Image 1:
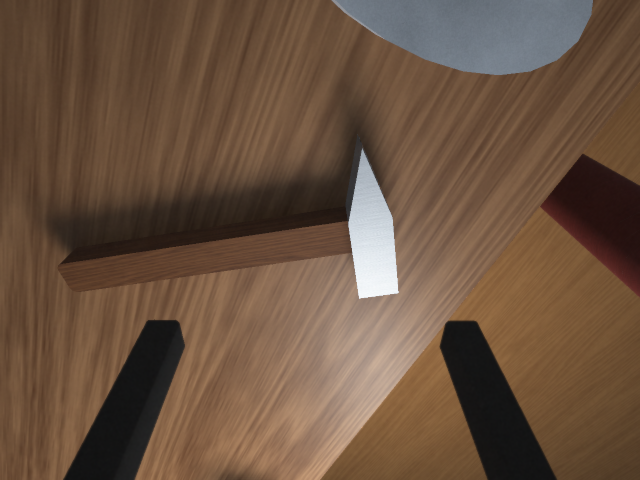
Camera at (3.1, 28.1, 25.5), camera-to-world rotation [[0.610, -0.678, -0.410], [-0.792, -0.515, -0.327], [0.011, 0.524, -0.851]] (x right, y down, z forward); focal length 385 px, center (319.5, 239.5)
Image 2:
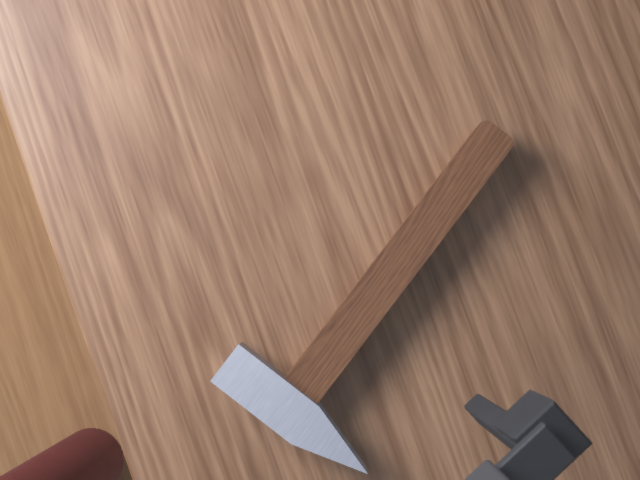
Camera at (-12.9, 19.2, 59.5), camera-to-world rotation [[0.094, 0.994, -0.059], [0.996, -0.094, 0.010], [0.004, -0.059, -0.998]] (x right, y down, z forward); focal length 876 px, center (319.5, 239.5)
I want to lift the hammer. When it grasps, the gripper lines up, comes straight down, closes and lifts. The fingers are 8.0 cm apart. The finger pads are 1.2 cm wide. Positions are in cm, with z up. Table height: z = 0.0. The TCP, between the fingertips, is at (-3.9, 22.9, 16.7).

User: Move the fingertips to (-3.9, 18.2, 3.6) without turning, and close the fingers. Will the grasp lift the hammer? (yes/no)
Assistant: no

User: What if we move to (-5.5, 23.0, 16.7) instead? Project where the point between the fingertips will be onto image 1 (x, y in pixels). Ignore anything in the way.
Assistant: (280, 357)

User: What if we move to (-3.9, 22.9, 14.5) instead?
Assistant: (313, 286)

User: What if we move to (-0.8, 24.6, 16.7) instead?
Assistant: (334, 234)

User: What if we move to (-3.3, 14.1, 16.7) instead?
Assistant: (506, 422)

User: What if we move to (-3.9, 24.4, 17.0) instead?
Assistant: (272, 315)

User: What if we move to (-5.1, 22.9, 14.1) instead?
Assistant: (294, 299)

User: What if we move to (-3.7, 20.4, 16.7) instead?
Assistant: (377, 359)

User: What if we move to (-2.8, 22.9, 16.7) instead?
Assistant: (336, 308)
